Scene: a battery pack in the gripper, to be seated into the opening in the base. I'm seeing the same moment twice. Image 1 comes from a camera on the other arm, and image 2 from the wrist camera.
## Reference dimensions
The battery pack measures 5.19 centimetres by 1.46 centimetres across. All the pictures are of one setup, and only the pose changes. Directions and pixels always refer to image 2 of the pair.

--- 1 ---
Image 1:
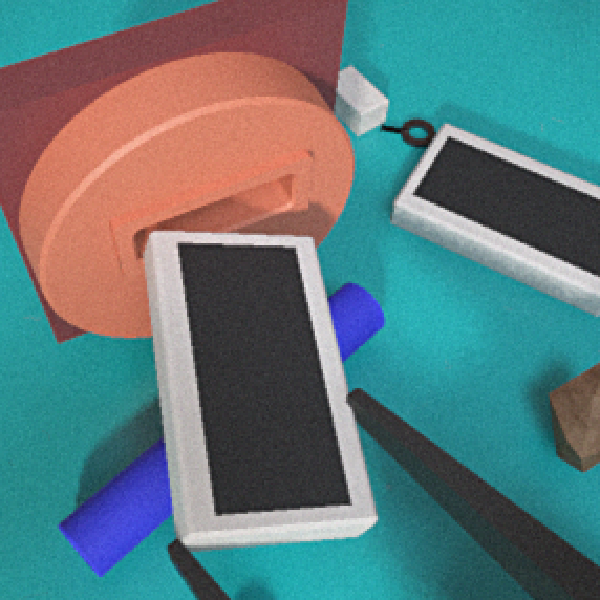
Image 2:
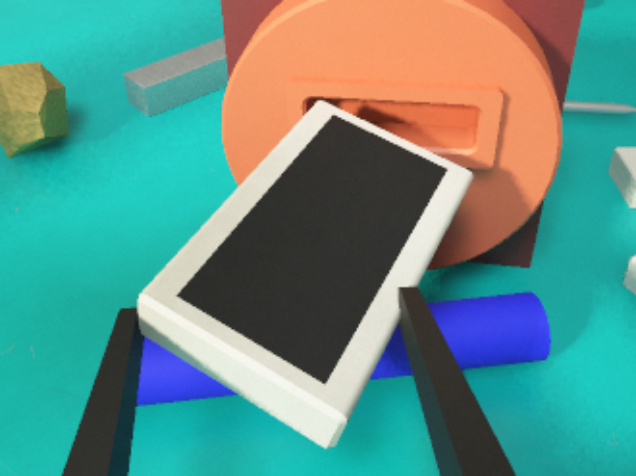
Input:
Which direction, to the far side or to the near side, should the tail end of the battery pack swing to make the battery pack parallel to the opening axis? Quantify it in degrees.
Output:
4° to the near side

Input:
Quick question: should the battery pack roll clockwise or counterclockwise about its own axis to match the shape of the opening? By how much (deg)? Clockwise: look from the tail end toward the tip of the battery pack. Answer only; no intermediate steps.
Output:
15° counterclockwise

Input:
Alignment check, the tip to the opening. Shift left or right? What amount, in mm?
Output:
1 mm left

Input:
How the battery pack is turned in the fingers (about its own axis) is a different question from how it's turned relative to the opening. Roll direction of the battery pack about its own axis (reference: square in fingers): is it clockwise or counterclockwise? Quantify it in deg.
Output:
14° clockwise

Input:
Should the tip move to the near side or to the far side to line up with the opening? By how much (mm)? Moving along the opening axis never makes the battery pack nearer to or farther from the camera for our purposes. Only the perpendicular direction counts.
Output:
4 mm to the near side

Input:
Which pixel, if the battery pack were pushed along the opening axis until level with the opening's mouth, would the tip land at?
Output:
(390, 138)

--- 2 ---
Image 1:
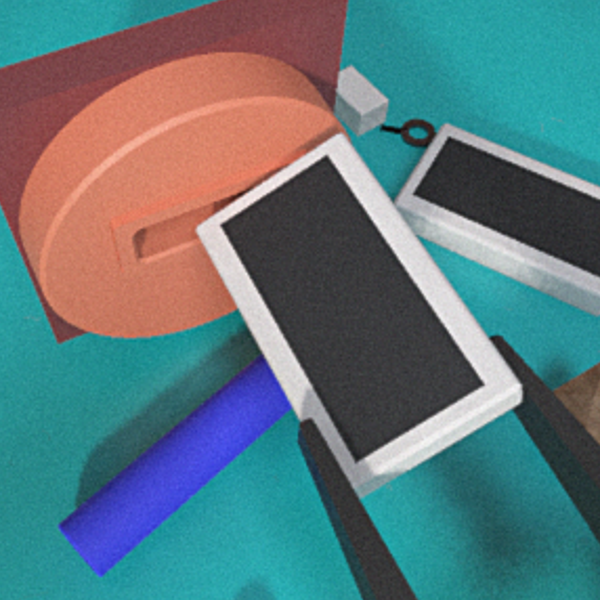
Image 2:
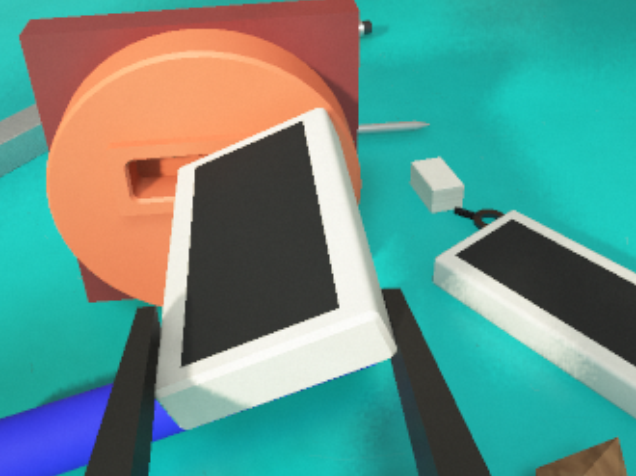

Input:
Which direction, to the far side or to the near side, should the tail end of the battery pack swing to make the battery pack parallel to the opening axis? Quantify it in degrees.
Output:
0°

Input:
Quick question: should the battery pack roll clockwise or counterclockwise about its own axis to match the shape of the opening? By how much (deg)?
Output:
22° clockwise

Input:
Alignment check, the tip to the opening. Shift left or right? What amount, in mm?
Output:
16 mm left

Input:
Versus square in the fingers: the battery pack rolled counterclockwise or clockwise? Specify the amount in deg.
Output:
22° counterclockwise

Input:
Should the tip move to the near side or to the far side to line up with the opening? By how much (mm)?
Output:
11 mm to the far side

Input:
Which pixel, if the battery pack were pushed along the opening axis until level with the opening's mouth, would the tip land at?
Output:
(257, 147)

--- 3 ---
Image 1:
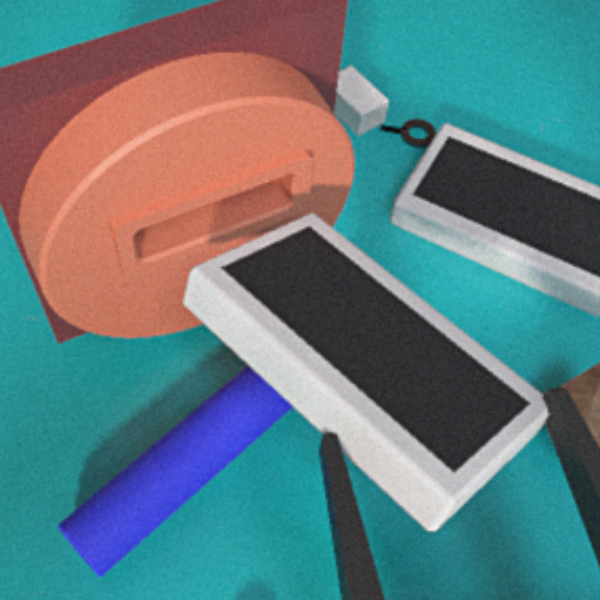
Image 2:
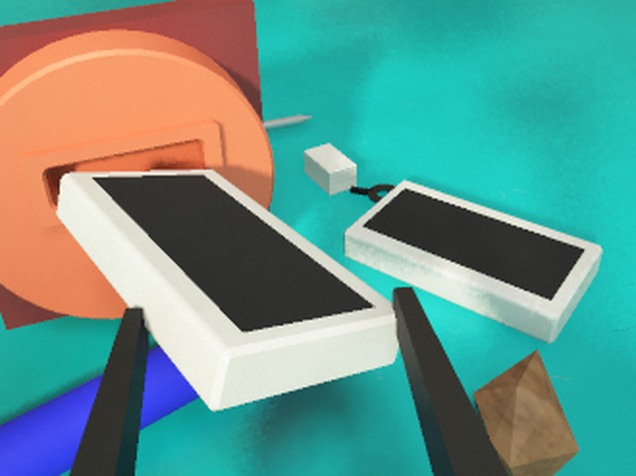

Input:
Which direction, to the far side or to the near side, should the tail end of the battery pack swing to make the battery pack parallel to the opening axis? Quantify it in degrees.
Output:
1° to the far side

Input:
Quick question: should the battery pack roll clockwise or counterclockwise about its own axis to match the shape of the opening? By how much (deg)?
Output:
19° counterclockwise

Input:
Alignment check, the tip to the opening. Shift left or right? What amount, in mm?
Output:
2 mm left

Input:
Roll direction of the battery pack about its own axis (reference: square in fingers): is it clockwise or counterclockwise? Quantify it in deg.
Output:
18° clockwise

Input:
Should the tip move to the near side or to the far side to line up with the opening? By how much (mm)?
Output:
5 mm to the far side

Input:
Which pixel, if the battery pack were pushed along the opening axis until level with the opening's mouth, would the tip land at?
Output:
(132, 162)

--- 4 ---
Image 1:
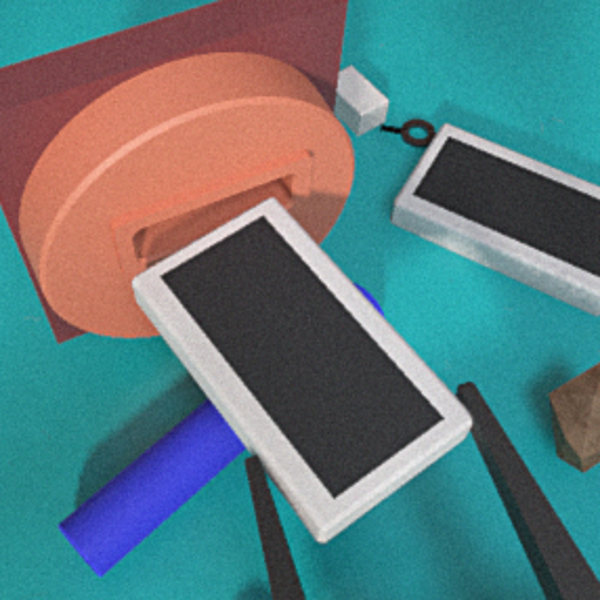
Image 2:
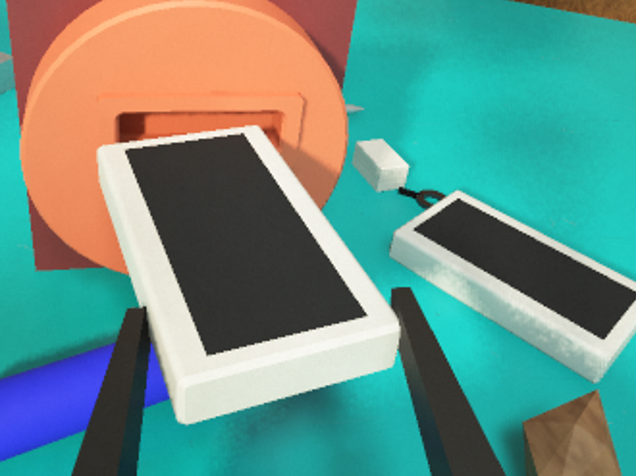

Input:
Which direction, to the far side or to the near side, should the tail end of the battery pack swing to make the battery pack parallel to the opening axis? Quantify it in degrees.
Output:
3° to the near side

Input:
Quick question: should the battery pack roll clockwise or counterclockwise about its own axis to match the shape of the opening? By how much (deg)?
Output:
2° clockwise

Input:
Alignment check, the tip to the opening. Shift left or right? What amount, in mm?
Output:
8 mm right

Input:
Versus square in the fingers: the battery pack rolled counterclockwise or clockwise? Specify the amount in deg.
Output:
8° clockwise

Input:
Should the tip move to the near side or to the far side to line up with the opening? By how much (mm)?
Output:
1 mm to the near side

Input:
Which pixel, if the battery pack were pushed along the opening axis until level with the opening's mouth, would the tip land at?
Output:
(179, 142)

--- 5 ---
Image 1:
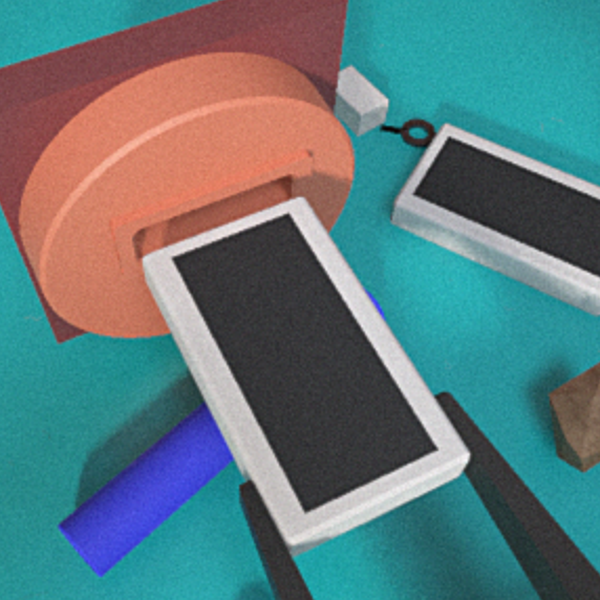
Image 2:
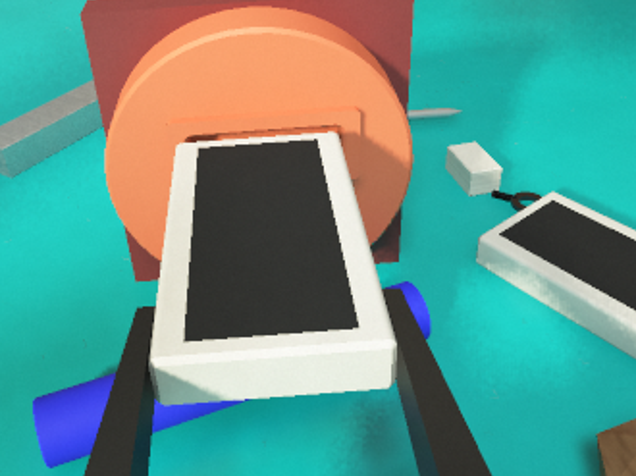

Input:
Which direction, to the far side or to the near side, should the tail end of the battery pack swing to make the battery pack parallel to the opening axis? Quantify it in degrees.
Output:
0°

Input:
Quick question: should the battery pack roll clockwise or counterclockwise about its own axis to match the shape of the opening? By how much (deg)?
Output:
0°

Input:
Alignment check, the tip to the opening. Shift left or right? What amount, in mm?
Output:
2 mm right

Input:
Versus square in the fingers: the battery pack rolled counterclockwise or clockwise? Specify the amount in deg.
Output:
0°

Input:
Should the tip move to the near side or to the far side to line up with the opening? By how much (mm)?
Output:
6 mm to the far side

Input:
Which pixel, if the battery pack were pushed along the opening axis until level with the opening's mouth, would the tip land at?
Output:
(257, 138)

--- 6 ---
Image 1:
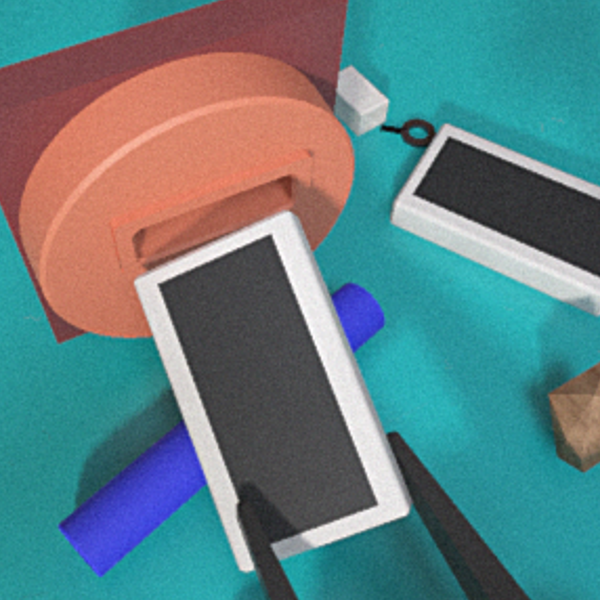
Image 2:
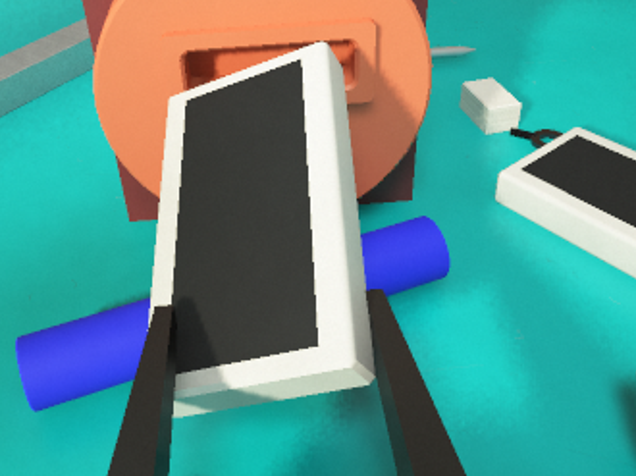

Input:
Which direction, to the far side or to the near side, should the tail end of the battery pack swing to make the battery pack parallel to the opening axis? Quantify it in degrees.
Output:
20° to the near side

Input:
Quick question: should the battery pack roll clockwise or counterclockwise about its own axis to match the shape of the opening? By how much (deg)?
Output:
25° clockwise

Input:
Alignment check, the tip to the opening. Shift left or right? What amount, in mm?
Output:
5 mm right

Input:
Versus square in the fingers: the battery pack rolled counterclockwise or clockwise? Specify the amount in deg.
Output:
25° counterclockwise

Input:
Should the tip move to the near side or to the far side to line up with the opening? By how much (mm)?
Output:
2 mm to the far side

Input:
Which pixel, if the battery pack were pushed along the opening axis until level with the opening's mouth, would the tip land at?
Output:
(252, 67)
